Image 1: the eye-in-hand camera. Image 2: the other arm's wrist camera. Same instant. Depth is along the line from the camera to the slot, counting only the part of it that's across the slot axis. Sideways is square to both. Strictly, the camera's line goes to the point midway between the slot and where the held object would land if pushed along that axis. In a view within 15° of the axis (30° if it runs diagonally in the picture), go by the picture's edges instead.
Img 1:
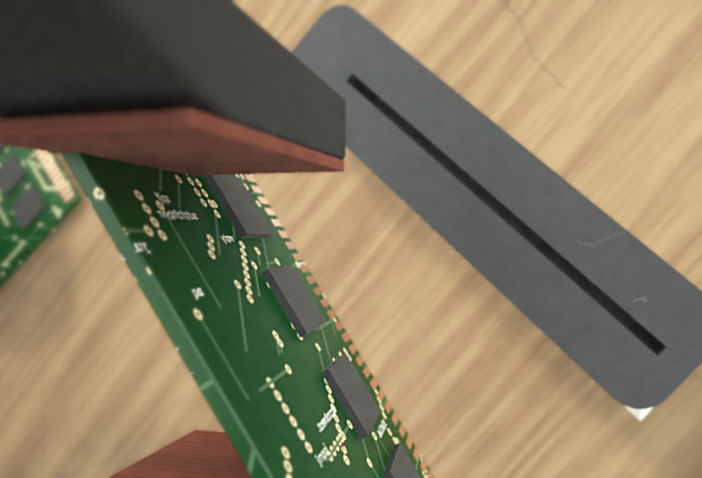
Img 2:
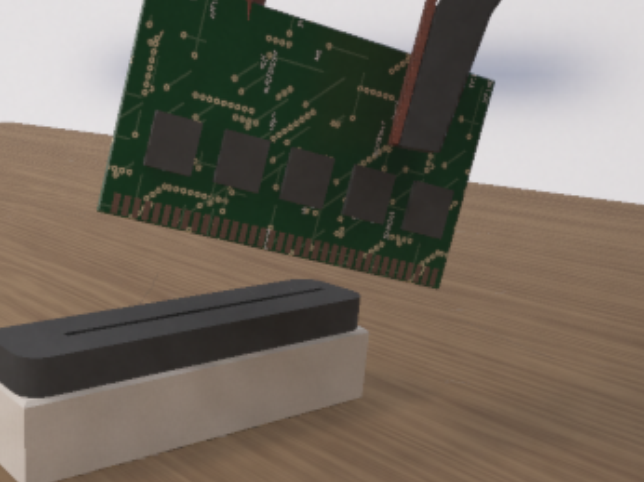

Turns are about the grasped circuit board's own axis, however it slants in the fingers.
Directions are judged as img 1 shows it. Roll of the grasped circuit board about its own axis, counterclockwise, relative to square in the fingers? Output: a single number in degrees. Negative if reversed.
32
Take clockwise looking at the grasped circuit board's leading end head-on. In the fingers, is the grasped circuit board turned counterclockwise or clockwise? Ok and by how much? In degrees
32° clockwise
